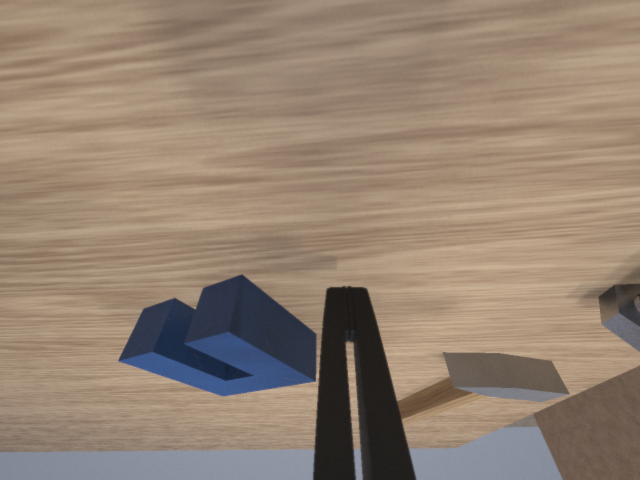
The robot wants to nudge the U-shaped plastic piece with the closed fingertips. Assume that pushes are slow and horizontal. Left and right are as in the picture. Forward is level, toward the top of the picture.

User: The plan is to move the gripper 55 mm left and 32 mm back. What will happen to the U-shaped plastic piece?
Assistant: It slides, and turns counterclockwise by about 20° (seen from above).
